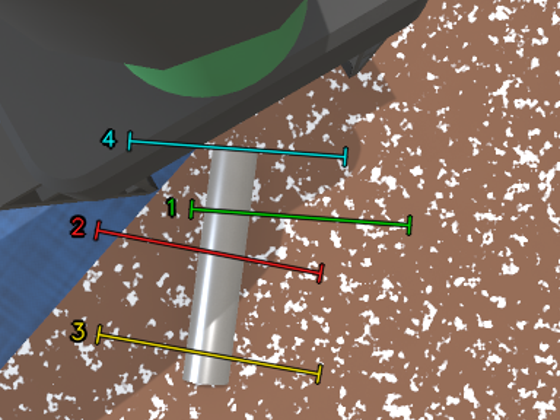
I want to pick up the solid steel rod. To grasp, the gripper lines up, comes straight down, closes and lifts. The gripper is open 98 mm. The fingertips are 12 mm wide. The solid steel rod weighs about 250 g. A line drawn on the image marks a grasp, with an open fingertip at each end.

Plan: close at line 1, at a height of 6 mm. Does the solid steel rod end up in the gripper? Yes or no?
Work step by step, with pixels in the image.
Open fingertips: (191, 209) and (409, 225)
Way in: clear.
The fingers overlap it by 14 mm from their tips.
Width at the pads: 23 mm
Once gripped, the pads press on it head-on.
Weight: about 250 g
Center of mass: (220, 264), 24 mm horizontally from the middle of where it's gripped
The pads can hold that.
Answer: Yes
